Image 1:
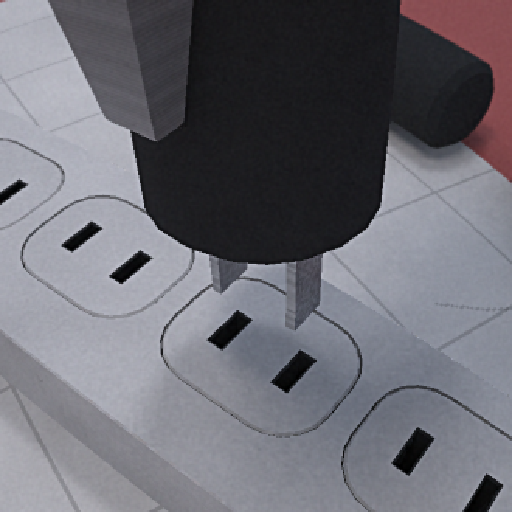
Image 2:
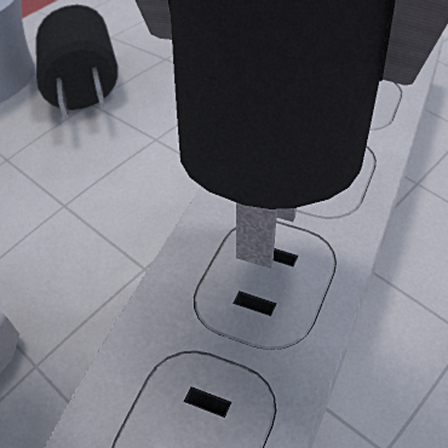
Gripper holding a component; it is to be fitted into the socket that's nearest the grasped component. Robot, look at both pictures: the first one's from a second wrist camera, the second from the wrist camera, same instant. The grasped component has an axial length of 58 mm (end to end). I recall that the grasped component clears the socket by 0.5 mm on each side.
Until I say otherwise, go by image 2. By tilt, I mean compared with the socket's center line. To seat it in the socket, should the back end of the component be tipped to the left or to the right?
left

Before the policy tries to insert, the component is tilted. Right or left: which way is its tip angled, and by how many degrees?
Left, 2 degrees

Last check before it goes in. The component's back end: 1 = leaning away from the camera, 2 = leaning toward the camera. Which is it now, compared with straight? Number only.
1

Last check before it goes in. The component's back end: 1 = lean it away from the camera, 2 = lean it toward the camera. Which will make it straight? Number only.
2

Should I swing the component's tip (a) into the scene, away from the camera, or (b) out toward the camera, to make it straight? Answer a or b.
a
